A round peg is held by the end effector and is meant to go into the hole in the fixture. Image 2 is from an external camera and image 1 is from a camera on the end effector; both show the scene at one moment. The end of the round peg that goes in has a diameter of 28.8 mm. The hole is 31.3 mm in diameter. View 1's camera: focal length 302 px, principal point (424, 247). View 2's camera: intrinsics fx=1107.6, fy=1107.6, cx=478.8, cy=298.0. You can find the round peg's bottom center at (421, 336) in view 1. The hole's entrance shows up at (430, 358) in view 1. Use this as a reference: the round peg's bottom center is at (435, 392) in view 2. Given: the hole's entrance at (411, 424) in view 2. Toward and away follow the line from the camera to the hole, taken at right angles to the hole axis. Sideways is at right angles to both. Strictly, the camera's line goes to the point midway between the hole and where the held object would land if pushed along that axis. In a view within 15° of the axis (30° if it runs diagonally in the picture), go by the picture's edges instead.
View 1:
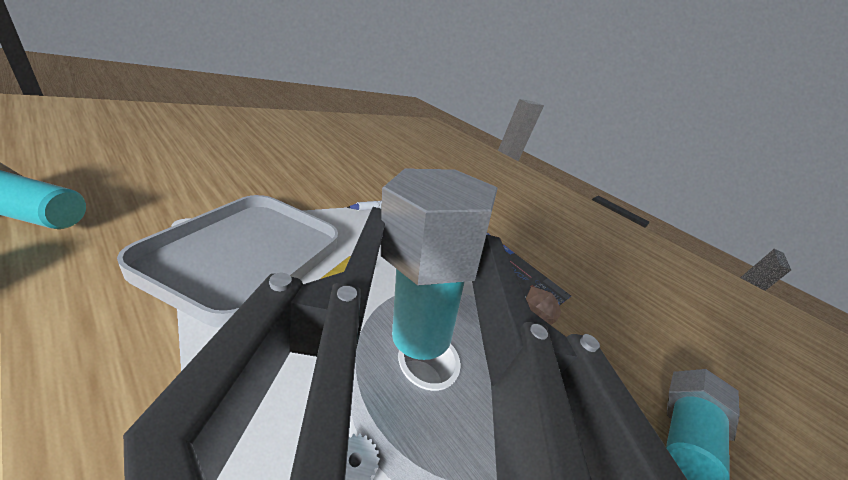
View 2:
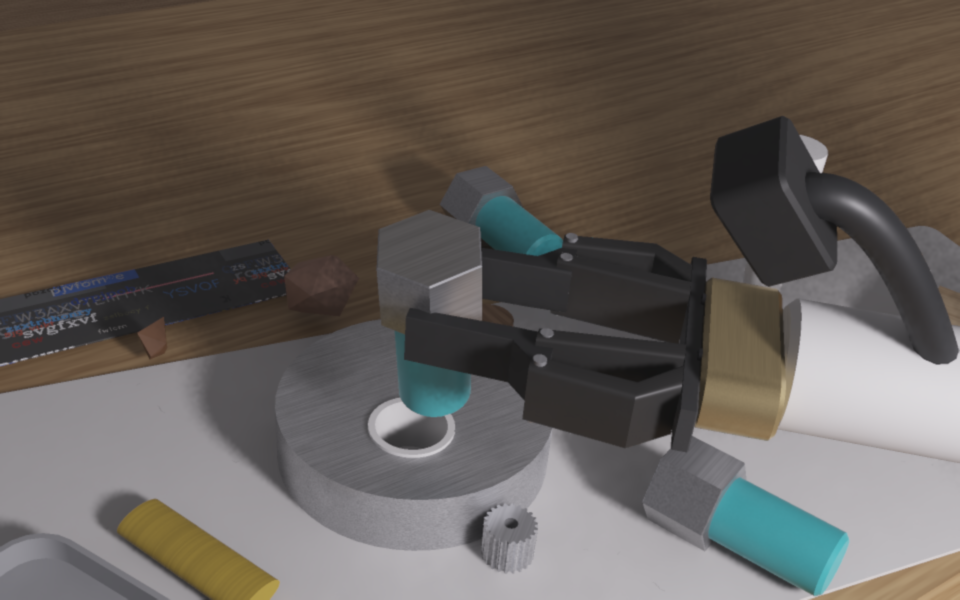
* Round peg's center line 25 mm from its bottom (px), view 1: (427, 299)
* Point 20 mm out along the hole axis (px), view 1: (440, 336)
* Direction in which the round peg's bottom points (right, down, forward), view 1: [-0.10, 0.83, 0.55]
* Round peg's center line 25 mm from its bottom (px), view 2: (433, 349)
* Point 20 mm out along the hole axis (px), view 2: (413, 389)
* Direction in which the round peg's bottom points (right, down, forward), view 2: [0.00, 0.72, 0.69]
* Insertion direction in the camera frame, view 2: [-0.07, 0.82, 0.57]
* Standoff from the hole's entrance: 31.8 mm
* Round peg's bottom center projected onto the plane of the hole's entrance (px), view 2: (431, 450)
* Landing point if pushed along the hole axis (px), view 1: (406, 372)

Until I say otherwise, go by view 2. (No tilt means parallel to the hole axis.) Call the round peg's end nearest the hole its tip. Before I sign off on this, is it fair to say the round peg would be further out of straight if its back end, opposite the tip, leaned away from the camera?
No

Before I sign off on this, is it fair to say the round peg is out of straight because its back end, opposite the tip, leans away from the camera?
No

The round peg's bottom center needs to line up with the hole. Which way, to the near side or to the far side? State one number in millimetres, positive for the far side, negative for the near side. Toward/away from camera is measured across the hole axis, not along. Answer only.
15.6

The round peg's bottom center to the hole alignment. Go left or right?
Left

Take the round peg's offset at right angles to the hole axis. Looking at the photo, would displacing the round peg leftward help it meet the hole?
Yes

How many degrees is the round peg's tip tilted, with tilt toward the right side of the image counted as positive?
4°

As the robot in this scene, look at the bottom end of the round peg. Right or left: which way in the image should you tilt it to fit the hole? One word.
left

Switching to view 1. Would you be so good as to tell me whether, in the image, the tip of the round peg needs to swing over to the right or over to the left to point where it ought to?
It needs to swing 10° over to the left.
